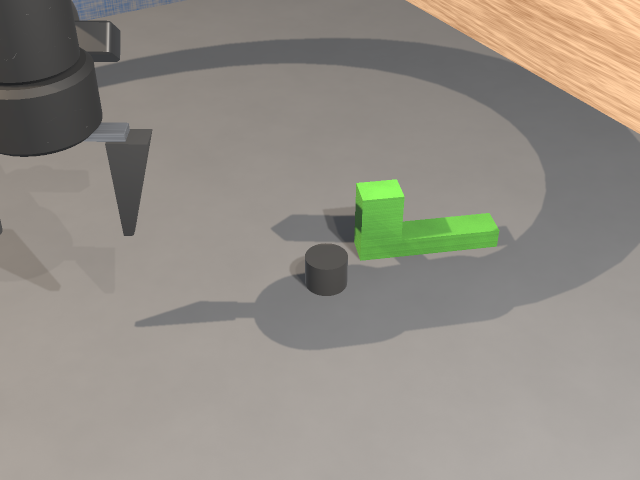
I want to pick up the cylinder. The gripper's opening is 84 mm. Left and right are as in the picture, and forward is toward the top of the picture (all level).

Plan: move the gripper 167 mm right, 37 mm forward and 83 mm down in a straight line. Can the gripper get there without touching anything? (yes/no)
yes
